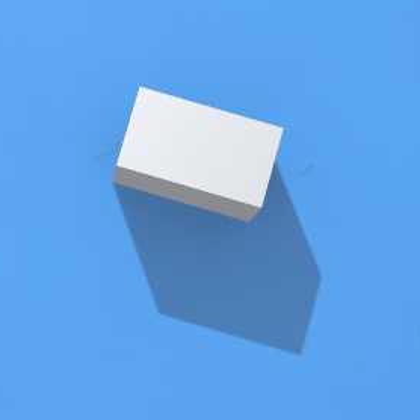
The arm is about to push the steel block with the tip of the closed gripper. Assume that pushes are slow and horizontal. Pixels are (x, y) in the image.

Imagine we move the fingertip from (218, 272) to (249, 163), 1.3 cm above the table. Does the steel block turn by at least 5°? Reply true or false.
true
